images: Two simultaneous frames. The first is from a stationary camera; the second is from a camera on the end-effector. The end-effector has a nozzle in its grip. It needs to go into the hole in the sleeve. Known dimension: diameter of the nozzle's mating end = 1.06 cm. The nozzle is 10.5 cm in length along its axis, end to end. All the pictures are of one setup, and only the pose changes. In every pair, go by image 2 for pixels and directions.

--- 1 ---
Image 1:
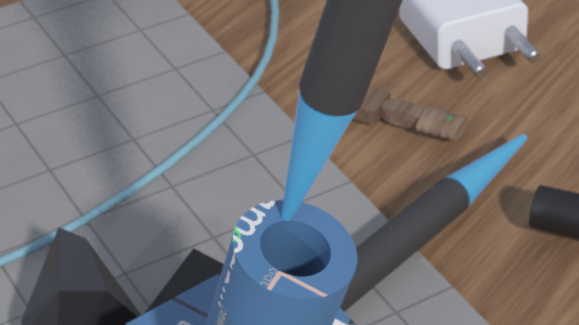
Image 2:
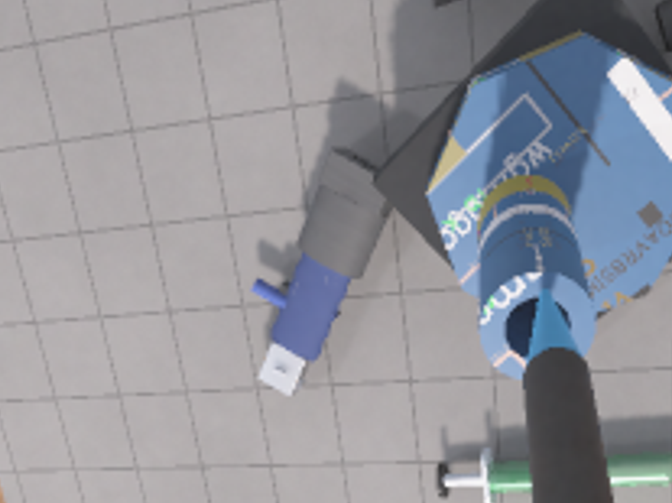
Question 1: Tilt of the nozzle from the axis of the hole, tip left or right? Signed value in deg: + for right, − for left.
0
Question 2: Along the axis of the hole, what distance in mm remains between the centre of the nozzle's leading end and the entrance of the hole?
0 mm

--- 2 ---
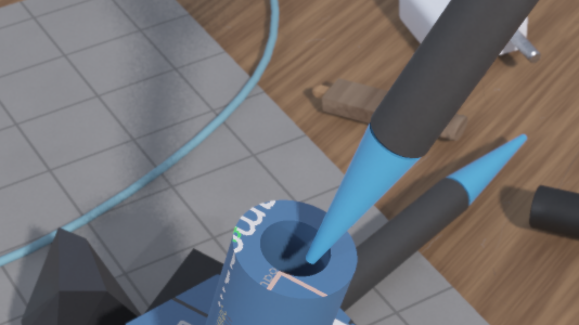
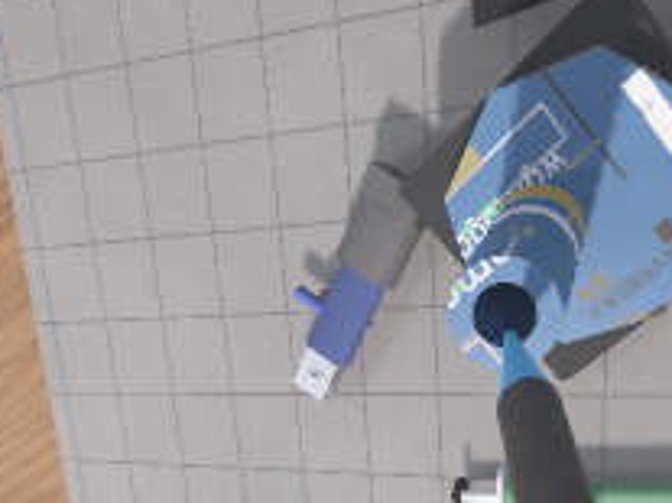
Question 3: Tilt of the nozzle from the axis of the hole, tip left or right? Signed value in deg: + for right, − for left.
-13
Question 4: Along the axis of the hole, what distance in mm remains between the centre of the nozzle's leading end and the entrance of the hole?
1 mm

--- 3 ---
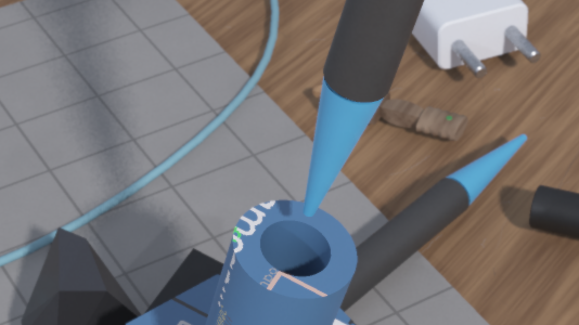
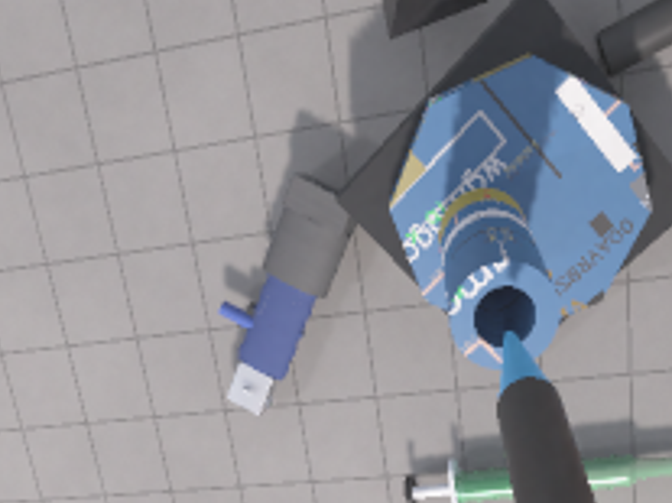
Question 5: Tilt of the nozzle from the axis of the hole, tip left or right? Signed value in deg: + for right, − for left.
0
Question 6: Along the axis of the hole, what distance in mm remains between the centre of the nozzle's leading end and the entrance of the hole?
10 mm

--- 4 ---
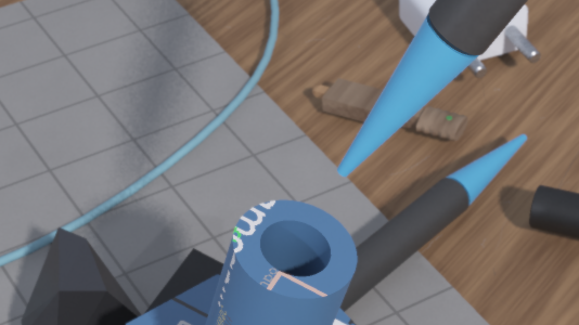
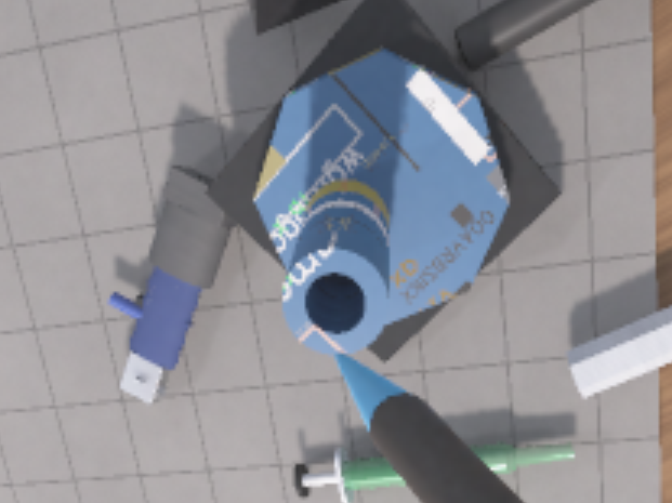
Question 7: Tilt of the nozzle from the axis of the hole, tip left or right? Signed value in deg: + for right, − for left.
-20
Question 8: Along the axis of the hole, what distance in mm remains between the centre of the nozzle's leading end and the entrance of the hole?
24 mm

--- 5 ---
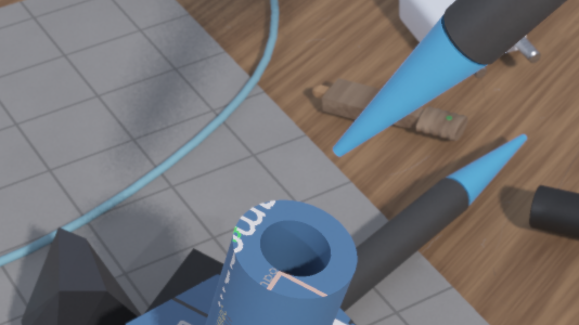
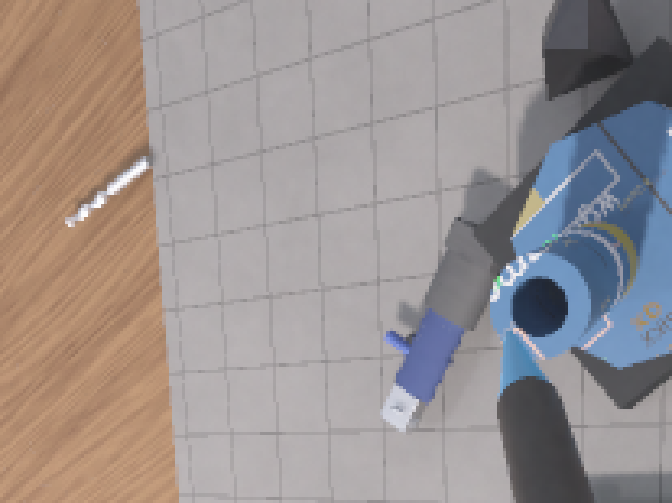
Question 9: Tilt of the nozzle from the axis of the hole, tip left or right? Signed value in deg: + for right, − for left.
-22
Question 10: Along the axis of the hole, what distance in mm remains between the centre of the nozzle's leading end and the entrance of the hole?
27 mm

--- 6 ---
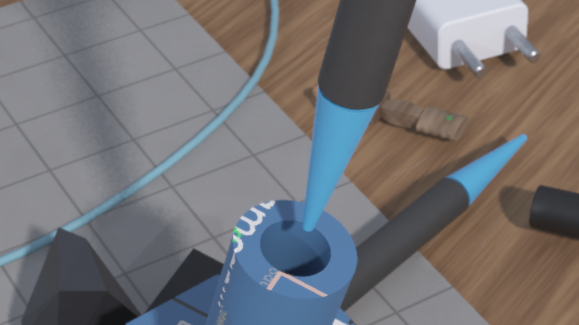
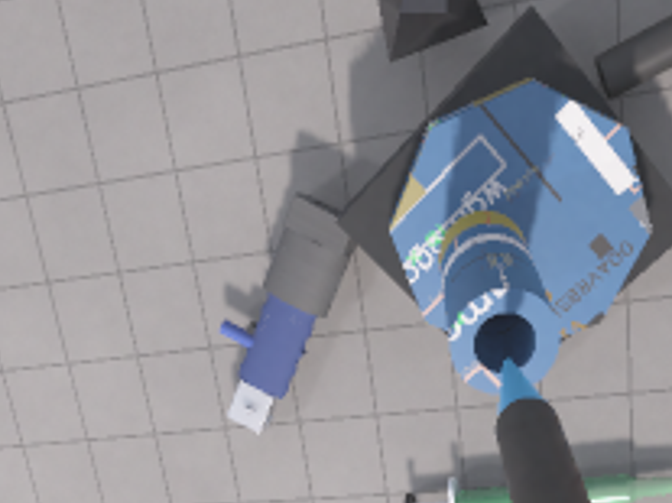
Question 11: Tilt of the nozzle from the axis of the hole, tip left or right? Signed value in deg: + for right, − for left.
-1
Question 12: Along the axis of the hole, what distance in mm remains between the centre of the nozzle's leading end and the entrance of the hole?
8 mm
